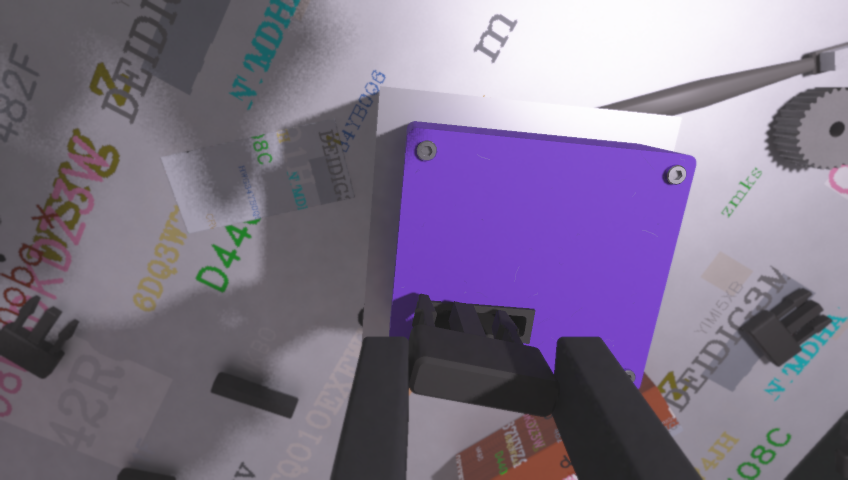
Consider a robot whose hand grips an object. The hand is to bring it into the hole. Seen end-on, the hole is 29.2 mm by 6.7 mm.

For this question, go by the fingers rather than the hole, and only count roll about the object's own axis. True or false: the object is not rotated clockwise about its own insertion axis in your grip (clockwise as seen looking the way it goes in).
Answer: False

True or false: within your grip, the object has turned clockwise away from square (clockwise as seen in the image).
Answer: True

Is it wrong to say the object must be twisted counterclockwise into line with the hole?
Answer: No

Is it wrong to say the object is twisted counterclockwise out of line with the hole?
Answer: Yes

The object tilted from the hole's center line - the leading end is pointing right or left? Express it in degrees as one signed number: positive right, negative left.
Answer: -2.0

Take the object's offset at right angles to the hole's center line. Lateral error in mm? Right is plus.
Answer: -4 mm

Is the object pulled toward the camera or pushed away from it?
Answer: pulled

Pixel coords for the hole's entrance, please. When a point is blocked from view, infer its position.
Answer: [476, 323]

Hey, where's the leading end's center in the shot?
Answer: [460, 312]

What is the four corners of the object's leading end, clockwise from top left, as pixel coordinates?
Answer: [419, 293], [506, 311], [500, 330], [414, 312]

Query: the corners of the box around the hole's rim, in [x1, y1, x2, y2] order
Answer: [425, 308, 527, 337]

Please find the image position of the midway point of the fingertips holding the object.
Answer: [480, 374]

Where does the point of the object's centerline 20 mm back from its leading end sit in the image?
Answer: [472, 346]

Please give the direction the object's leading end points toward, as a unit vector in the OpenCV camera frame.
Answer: [-0.07, -0.29, 0.95]

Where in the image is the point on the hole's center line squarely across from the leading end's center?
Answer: [477, 326]

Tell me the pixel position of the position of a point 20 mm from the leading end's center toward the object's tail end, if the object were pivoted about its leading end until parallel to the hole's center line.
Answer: [469, 346]

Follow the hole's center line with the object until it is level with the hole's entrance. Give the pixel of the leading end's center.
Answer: [459, 308]
